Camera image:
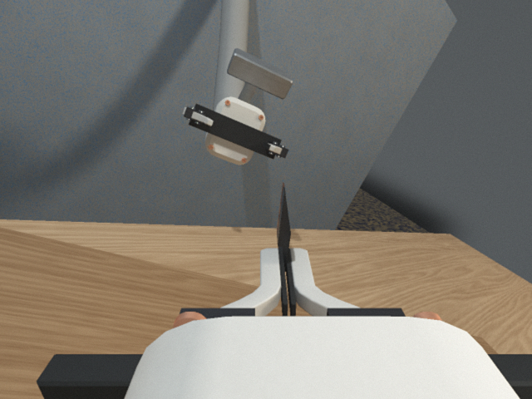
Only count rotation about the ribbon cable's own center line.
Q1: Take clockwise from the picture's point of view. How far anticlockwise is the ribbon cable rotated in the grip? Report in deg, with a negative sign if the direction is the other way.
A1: -5.1

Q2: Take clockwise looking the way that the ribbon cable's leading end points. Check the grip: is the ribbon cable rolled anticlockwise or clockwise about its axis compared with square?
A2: Clockwise

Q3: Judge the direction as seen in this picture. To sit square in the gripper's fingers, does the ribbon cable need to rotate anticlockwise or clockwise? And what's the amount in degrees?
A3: Anticlockwise, 5.1 degrees

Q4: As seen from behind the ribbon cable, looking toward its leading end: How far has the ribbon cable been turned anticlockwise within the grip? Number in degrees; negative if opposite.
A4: -5.1
